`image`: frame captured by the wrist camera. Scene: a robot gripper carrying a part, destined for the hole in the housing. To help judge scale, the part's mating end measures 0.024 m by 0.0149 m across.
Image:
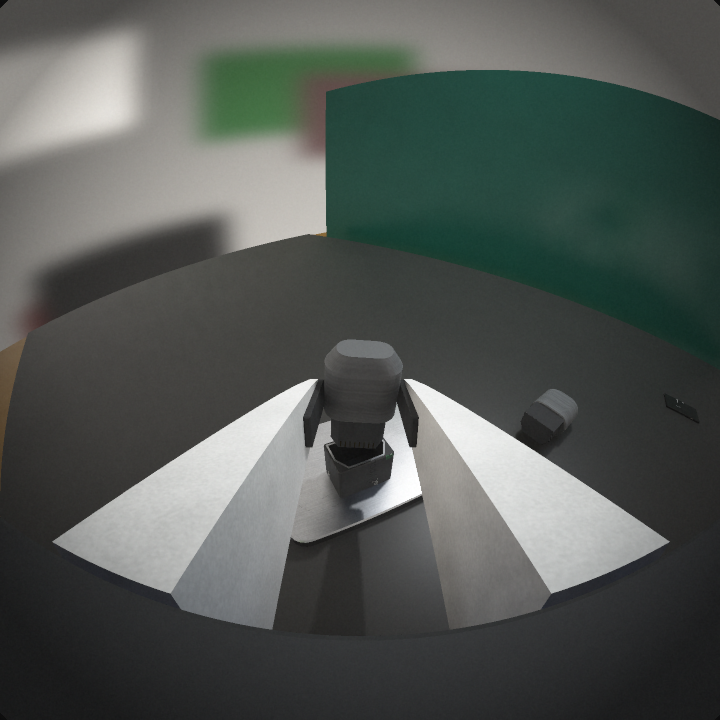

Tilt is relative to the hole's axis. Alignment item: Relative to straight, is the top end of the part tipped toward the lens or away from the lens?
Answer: The top end is tipped 1.6° away from the lens.
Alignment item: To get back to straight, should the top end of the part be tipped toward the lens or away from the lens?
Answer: The top end should be tipped 1.6° toward the lens.
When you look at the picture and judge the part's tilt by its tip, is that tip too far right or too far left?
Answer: The tip is too far left.
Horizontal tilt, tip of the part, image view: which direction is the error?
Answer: Left
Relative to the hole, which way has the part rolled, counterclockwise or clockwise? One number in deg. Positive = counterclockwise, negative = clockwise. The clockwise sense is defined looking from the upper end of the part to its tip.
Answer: -26.3
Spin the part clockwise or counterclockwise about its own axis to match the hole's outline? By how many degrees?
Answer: Counterclockwise, 26.3 degrees
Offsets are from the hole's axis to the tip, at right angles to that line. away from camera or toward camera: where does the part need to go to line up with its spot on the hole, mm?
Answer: toward camera, 2.4 mm
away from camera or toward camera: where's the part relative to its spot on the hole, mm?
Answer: away from camera, 2.4 mm
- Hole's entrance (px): (358,448)
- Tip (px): (356,436)
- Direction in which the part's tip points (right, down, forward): [-0.08, 0.85, 0.53]
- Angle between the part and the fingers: 72.7 degrees
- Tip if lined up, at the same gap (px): (358,440)
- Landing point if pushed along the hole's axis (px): (356,444)
